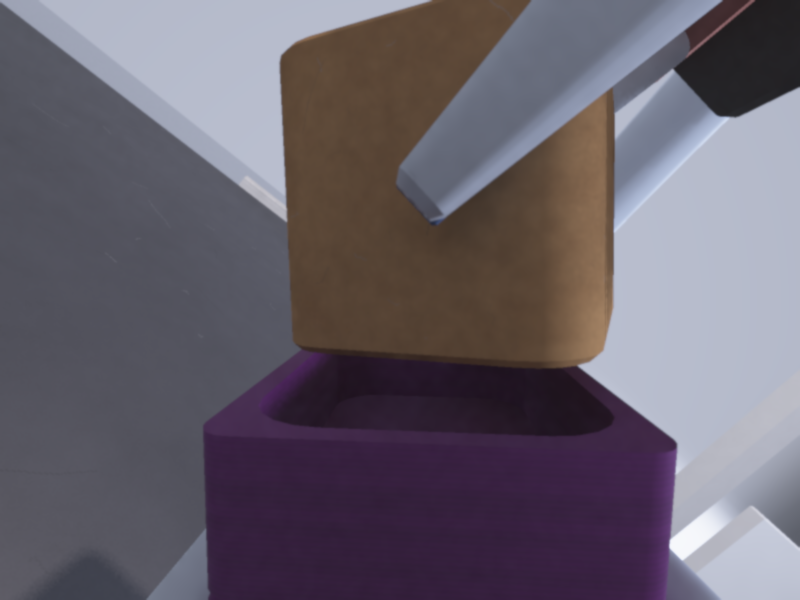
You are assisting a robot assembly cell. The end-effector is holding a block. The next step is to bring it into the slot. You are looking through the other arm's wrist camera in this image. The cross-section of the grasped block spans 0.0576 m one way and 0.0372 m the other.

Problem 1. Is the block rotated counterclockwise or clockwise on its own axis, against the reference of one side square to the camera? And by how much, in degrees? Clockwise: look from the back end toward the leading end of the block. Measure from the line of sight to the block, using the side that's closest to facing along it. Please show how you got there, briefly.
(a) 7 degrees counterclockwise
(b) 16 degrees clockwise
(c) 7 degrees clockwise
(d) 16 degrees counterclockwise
Across its leading end, its midline runs from x=384, y=321 to x=603, y=328
Square to the camera, that would run from x=374, y=324 to x=600, y=323
So it's rolled about 16° clockwise
So: b
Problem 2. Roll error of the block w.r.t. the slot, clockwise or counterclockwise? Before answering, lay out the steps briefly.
Across its leading end, its midline runs from x=384, y=321 to x=603, y=328
Matched to the slot, that would run from x=371, y=326 to x=596, y=322
So it's rolled about 22° clockwise
So: Clockwise
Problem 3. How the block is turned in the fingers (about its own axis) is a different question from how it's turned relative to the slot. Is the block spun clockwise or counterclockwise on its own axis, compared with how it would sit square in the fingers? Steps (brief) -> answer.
Across its leading end, its midline runs from x=384, y=321 to x=603, y=328
Square in the fingers, that would run from x=372, y=326 to x=597, y=322
So it's rolled about 21° clockwise
So: Clockwise
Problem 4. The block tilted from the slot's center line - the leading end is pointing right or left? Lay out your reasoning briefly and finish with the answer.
Leading end at x=482, y=324
20 mm back along its center line: x=480, y=197
If it were straight, that would be at x=486, y=197
The difference has a component of 5.8 px left
At about 6.51 px/mm, that's 5.8 / 6.51 = 0.9 mm
Its back end leans asin(0.9 / 20) = 3° that way, so its leading end points right
So: Right
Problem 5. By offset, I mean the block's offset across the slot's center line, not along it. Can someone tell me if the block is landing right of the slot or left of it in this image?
It's landing right of it.
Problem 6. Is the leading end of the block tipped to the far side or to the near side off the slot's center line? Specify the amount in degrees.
Near side, 1 degree
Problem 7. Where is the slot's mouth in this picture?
x=431, y=360
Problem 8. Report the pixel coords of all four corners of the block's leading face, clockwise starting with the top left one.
x=277, y=350, x=440, y=305, x=609, y=308, x=590, y=372
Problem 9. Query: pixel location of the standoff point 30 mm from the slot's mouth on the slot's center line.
x=435, y=169
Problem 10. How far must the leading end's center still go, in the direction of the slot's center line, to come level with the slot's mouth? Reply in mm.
5.9 mm
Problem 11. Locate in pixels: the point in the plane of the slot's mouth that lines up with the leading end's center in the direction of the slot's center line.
x=481, y=360
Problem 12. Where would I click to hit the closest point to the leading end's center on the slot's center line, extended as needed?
x=432, y=323
